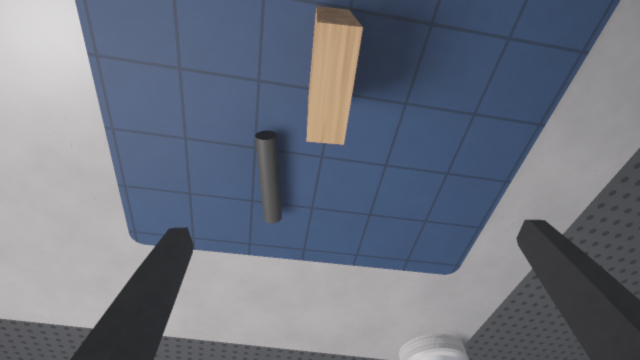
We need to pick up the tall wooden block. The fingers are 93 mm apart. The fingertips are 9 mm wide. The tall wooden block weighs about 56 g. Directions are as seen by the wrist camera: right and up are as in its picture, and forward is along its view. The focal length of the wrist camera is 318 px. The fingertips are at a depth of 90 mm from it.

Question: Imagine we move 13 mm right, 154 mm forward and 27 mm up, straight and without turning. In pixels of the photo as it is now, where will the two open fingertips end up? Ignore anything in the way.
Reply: (288, 166) and (410, 163)

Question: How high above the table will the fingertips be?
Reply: 25 mm

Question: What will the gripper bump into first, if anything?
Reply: Nothing

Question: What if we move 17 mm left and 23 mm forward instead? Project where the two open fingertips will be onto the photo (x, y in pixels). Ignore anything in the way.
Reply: (169, 225) and (433, 219)

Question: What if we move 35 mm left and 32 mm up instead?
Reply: (67, 121) and (397, 114)

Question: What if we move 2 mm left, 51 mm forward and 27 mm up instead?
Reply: (234, 154) and (444, 149)

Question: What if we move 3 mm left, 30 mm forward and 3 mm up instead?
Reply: (216, 214) and (462, 208)
